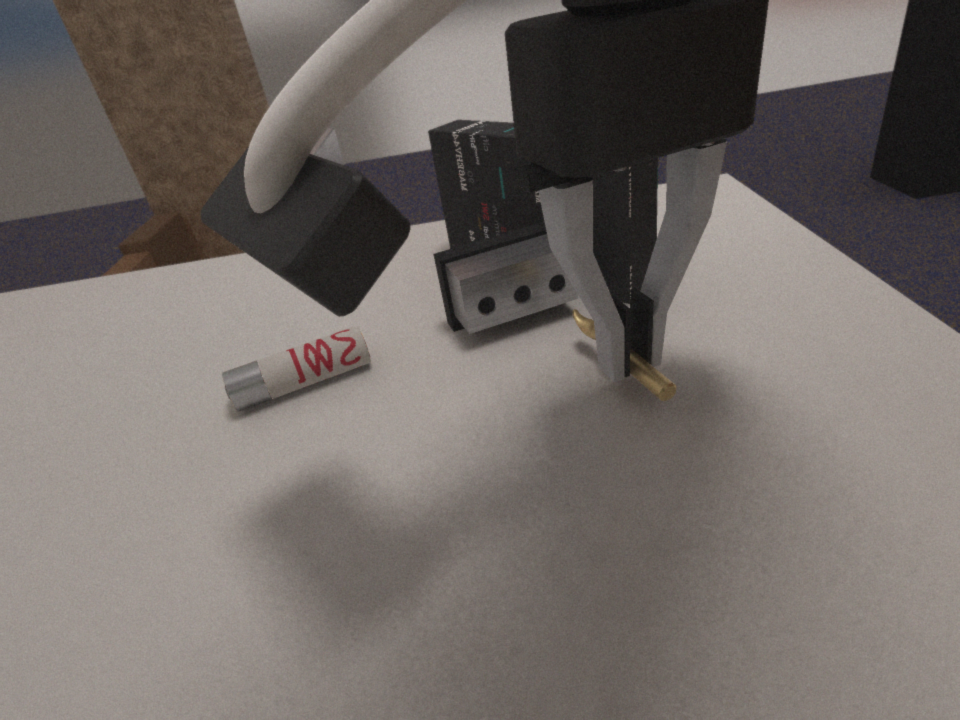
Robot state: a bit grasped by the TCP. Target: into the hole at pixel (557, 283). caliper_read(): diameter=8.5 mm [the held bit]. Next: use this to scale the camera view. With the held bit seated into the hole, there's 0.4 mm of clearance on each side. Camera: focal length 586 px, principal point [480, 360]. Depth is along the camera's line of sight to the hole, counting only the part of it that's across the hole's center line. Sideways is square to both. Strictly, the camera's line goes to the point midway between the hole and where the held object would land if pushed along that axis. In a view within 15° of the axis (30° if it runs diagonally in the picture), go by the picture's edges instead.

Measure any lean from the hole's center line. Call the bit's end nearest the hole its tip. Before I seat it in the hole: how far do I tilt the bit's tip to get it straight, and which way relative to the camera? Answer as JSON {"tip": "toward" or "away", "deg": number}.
{"tip": "away", "deg": 2}
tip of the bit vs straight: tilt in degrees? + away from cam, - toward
-2°
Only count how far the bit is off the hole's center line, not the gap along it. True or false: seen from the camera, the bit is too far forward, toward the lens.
False
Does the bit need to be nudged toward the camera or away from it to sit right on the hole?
Toward it
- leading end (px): [576, 315]
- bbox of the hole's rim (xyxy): [549, 275, 565, 291]
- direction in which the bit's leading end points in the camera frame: [-0.38, -0.49, 0.78]
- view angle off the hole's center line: 36°
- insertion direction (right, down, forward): [-0.35, -0.47, 0.81]
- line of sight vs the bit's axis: 42°
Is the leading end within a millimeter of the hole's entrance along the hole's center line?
no
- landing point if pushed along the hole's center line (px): [554, 297]
